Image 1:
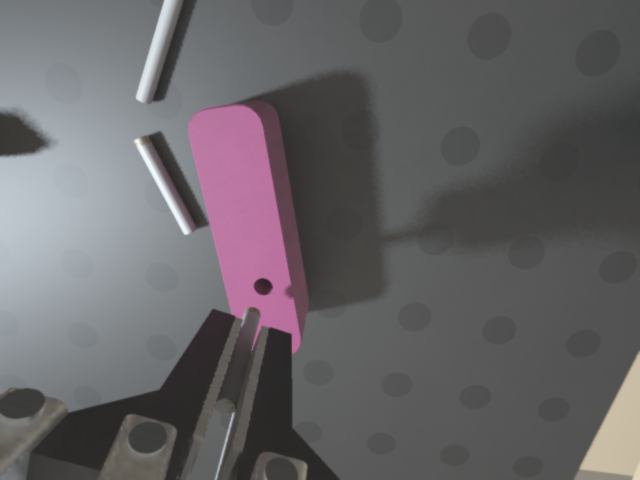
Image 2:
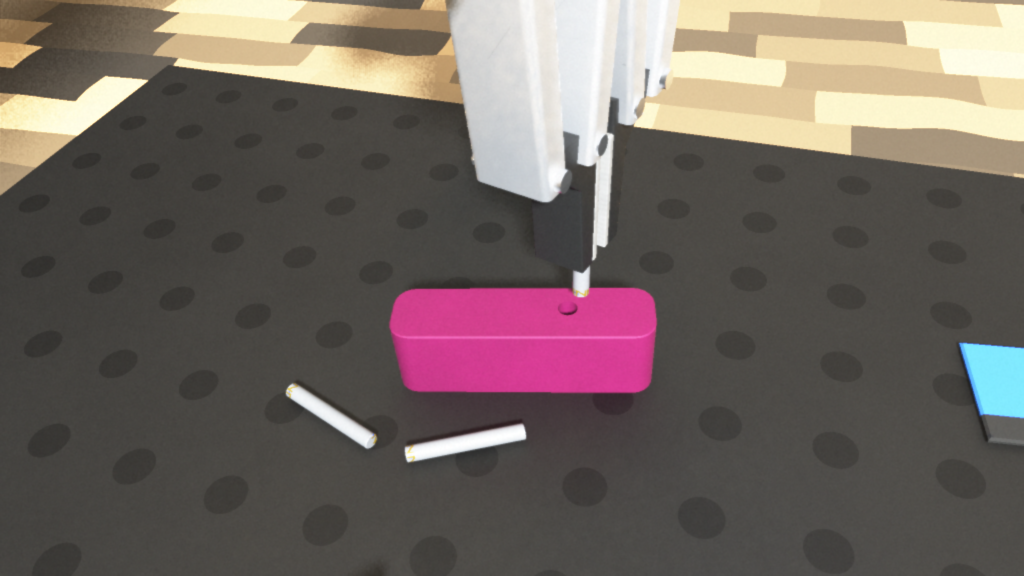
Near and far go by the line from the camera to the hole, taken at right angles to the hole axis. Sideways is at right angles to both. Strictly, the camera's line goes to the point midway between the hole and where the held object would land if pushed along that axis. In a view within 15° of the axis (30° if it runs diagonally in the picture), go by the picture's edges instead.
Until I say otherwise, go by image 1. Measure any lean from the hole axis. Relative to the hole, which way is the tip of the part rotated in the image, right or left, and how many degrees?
Left, 3.2 degrees
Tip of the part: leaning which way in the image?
Left
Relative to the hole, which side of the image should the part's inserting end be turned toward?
Right
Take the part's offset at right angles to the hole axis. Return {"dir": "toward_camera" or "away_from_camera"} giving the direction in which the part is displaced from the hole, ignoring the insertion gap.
{"dir": "away_from_camera"}
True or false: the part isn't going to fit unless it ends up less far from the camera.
True
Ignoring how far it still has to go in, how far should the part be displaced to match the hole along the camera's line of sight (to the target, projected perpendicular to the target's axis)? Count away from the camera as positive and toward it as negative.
-3.8 mm
